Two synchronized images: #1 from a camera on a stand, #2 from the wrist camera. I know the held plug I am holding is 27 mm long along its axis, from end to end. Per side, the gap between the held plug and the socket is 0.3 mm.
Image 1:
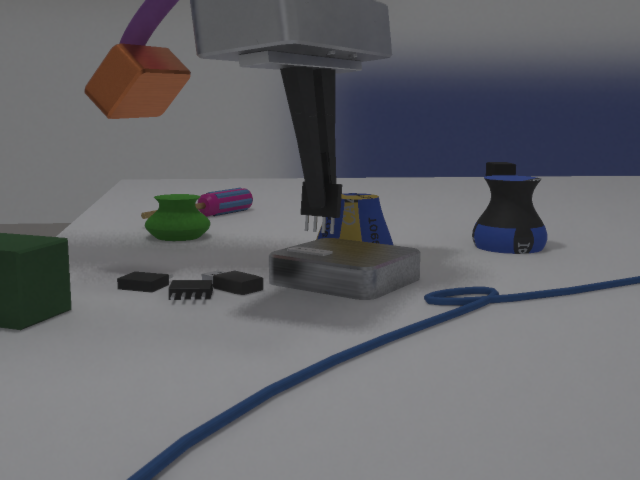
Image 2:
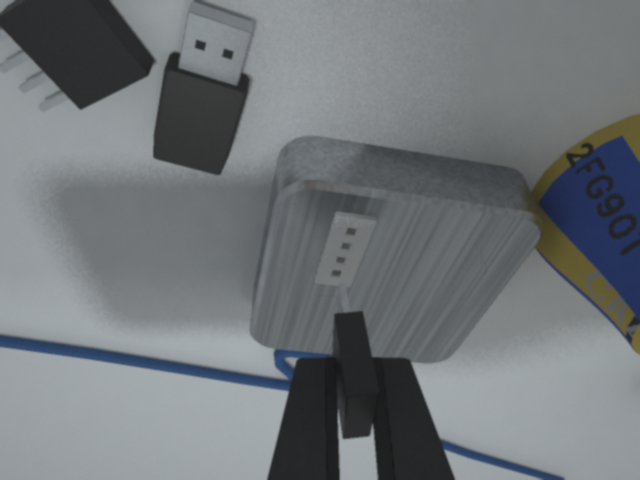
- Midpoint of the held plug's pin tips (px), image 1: [319, 232]
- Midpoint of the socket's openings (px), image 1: [310, 250]
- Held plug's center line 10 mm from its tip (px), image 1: [320, 214]
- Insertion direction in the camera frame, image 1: [-0.01, 0.98, 0.18]
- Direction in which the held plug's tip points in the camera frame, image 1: [-0.07, 0.99, 0.10]
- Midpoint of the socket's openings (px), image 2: [343, 254]
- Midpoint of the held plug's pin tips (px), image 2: [340, 304]
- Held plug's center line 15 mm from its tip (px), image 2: [350, 362]
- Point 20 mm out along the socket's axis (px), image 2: [347, 324]
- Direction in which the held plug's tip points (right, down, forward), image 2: [-0.11, -0.75, 0.65]
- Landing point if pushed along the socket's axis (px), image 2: [338, 269]
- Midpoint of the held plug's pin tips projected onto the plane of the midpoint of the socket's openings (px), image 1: [318, 251]

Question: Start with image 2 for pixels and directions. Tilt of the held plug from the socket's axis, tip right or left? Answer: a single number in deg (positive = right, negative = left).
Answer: -5.7

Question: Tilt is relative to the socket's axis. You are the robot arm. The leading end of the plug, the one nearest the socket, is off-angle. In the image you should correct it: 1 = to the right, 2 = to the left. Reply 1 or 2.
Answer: 1

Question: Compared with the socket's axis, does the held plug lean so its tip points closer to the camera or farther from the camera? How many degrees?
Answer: 1.9° closer

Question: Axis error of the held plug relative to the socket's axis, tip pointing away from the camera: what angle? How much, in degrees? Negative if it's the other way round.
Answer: -1.9

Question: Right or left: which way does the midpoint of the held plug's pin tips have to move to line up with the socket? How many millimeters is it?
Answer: 1.3 mm right

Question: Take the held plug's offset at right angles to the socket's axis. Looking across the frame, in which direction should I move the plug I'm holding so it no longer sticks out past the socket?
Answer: To the right.

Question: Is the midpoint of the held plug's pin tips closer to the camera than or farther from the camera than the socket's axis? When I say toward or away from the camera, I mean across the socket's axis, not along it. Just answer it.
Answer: Farther

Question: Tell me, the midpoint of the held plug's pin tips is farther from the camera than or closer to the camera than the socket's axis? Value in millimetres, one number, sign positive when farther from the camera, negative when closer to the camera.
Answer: 5.7

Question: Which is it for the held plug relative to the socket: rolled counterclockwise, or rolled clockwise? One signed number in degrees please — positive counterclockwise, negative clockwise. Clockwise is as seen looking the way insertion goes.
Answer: 11.5

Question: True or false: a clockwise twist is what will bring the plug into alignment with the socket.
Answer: True
